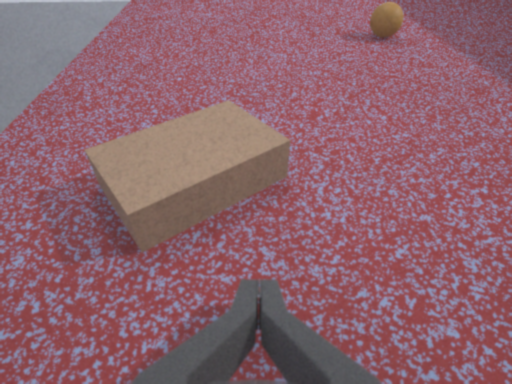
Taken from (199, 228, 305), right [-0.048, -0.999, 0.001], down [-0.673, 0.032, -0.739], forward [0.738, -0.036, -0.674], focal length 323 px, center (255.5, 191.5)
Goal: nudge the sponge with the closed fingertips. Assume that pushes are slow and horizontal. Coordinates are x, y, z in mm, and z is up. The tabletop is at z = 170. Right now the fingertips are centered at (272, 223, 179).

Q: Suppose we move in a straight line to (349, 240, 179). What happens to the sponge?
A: It slides, and turns counterclockwise by about 10° (seen from above).
